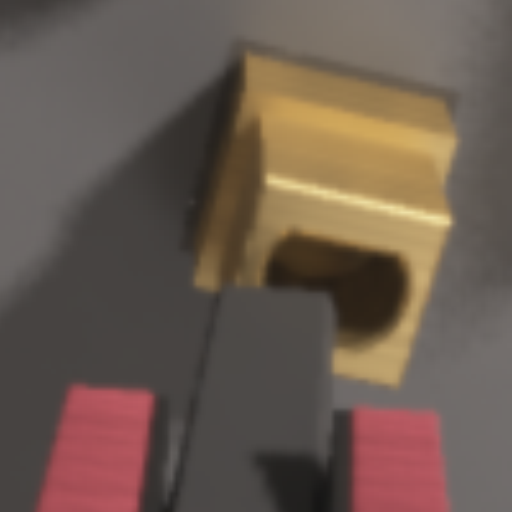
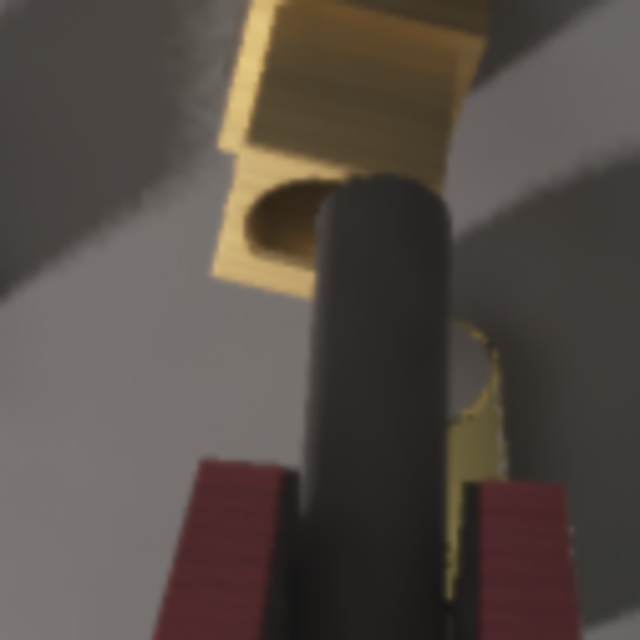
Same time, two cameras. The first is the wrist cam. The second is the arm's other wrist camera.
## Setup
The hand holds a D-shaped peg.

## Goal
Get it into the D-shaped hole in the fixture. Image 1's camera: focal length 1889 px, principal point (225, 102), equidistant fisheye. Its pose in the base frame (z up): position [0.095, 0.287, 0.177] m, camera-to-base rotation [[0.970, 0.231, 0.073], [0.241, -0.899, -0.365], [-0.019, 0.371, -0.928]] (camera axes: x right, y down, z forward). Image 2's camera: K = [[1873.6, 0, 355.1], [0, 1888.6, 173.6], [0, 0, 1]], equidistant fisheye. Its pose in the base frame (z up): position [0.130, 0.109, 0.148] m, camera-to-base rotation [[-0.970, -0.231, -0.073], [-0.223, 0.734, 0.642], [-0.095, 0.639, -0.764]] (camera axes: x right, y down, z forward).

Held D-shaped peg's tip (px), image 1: (272, 321)
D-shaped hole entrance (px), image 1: (333, 287)
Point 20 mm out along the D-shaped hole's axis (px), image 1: (347, 388)
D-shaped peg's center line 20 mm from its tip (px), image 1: (259, 416)
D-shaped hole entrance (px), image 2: (323, 236)
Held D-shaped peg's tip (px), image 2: (384, 220)
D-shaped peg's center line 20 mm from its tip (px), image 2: (377, 416)
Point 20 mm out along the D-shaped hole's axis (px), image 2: (291, 422)
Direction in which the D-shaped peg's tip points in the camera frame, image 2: [0.04, -0.72, 0.69]
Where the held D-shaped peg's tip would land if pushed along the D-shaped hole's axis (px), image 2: (385, 215)
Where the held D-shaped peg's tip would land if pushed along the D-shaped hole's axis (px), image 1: (272, 318)
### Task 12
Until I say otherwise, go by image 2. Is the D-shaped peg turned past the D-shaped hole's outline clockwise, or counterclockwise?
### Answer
counterclockwise
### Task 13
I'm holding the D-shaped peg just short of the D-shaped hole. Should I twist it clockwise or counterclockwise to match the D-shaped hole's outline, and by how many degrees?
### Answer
Clockwise, 10.9 degrees.
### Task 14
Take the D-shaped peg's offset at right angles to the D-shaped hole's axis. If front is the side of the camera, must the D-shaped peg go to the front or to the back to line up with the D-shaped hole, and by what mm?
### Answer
To the back, 4 mm.
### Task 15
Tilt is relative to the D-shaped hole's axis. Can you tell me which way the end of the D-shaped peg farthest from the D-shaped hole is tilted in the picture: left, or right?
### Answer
Right
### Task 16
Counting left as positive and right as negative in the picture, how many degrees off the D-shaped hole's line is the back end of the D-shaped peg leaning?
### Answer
-4.5°
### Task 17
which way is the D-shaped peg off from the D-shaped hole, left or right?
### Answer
right
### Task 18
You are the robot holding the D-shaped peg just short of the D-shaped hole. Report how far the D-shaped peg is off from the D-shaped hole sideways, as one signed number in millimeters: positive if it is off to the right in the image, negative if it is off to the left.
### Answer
+5 mm
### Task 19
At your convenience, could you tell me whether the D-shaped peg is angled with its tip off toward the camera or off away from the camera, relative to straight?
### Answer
Toward
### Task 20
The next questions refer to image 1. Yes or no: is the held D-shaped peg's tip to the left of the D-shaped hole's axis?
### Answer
Yes
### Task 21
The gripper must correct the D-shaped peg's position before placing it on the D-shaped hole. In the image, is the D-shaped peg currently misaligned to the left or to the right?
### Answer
To the left
